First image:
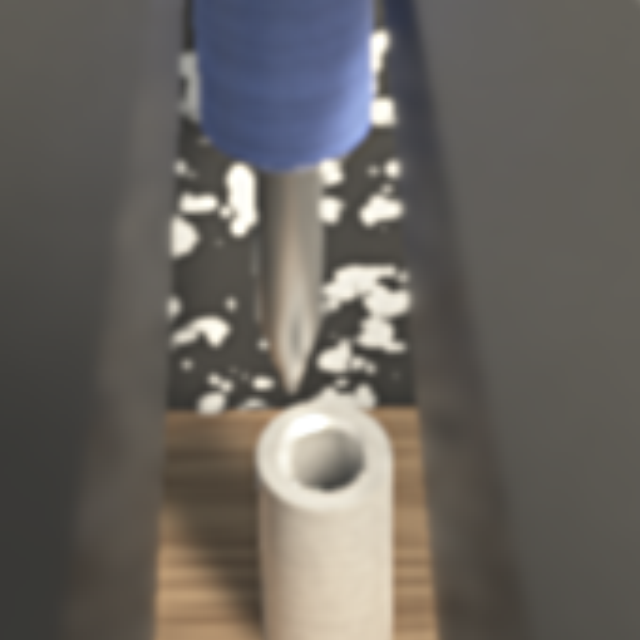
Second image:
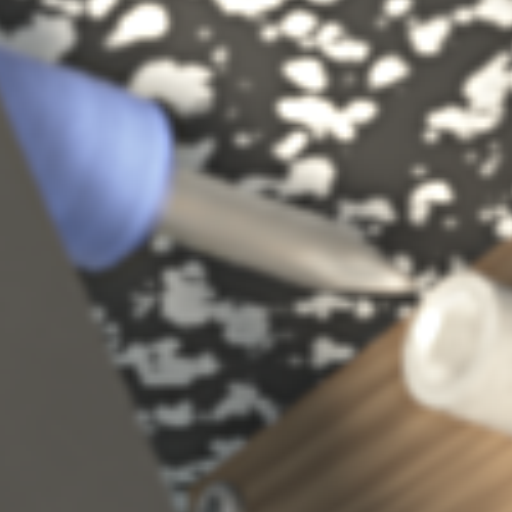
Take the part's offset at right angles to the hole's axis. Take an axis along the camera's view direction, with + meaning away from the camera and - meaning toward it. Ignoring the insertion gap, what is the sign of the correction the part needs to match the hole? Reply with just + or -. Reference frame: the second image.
-

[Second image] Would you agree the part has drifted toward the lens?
No

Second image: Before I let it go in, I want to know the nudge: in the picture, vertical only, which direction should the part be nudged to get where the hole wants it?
Down

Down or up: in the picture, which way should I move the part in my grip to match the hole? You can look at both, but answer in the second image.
down

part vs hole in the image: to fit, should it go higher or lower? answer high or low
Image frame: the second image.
low
